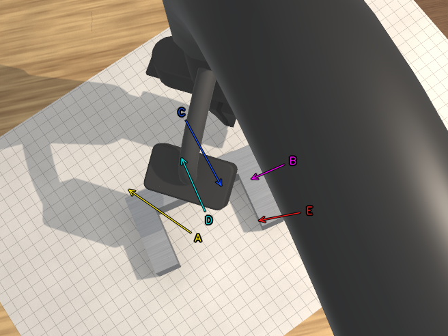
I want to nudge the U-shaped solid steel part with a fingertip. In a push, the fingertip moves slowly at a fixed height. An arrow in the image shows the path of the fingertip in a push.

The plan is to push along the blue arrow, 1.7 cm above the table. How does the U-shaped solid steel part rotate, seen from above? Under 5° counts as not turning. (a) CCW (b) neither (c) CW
c
